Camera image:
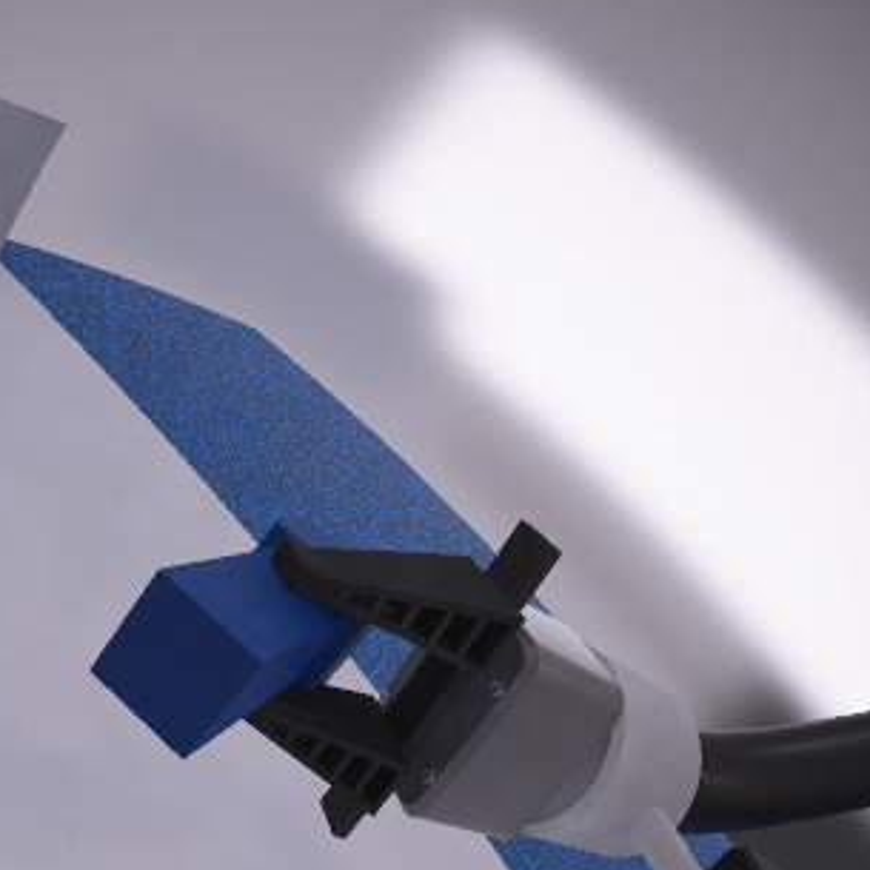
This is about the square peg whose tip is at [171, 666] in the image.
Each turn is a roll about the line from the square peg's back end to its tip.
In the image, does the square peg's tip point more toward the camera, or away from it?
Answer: toward
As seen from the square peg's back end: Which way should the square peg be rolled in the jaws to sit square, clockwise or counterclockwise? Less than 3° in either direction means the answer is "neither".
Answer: clockwise
